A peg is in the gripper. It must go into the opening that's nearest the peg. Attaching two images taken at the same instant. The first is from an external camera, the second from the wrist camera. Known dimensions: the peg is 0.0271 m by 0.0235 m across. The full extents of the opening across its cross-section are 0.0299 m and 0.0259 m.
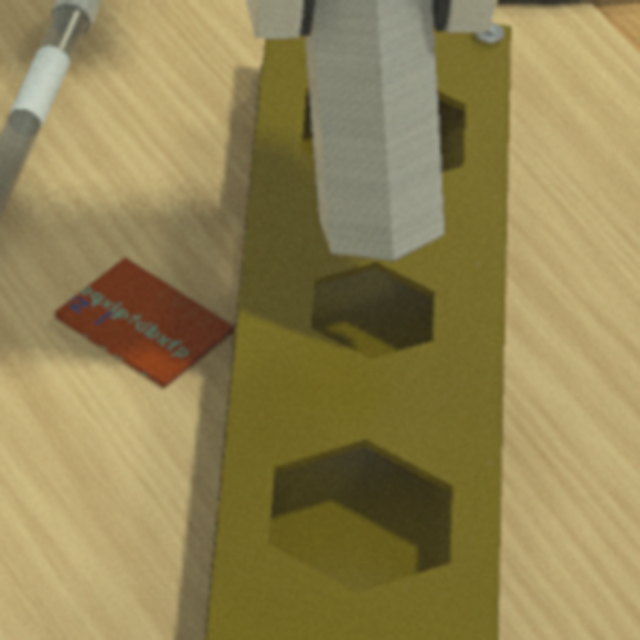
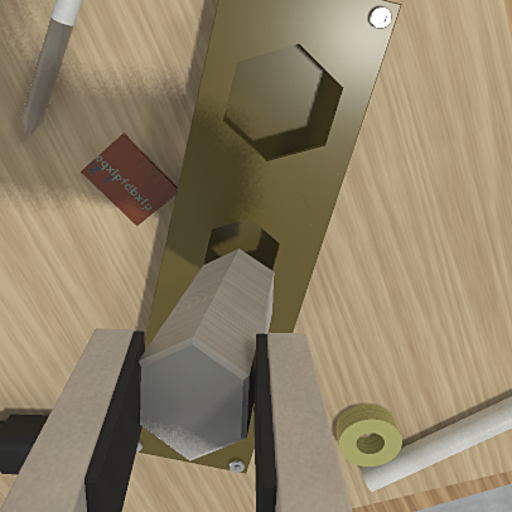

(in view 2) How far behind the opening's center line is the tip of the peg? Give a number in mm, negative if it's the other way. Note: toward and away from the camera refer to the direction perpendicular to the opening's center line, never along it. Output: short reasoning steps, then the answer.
View 2: tip at [237, 287], opening at [241, 253]
View 1: tip at [381, 230], opening at [373, 309]
Let g be the gap along the axis, d the offset away from view 2's camera, and s the offset to the right in view 2
s ≈ -0.9 mm
In view 2 it looks 10.9 mm out along the axis: 0.52 g + 0.85 d = 10.9
In view 1 it looks 16.3 mm out along the axis: 0.72 g - 0.66 d + 0.19 s = 16.3
Solving: g = 22.2 mm, d = -0.8 mm
So: -0.8
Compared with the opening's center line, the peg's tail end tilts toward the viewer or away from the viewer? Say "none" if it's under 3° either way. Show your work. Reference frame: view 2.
Tip at [237, 287]
50 mm back along its center line: [203, 370]
If it were straight, that would be at [233, 417]
The difference has a component of 39.1 px toward the viewer
At about 3.41 px/mm, that's 39.1 / 3.41 = 11.5 mm
Its tail end leans asin(11.5 / 50) = 13° that way, so its tip points away from the viewer
So: Toward
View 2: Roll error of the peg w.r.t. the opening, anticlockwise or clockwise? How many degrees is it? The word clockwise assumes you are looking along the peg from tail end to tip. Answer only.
12° anticlockwise
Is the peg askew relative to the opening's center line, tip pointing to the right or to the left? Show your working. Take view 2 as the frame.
Tip at [237, 287]
50 mm back along its center line: [203, 370]
If it were straight, that would be at [233, 417]
The difference has a component of 30.5 px to the left
At about 4.34 px/mm, that's 30.5 / 4.34 = 7.0 mm
Its tail end leans asin(7.0 / 50) = 8° that way, so its tip points to the right
So: Right
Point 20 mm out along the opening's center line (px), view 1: [385, 240]
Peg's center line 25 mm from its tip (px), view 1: [374, 124]
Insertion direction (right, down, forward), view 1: [-0.03, 0.64, 0.77]
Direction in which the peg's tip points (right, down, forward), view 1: [0.13, 0.78, 0.61]
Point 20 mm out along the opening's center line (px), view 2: [240, 285]
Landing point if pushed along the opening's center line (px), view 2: [239, 252]
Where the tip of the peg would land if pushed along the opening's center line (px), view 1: [369, 307]
